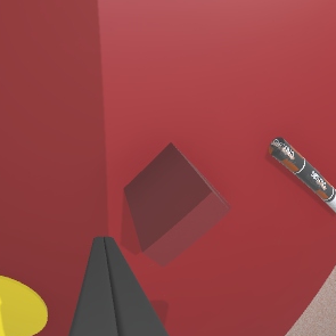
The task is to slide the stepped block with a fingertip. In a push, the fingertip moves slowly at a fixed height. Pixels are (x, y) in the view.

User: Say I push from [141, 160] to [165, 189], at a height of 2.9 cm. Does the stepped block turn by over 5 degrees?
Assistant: No.

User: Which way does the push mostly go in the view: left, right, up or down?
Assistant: down
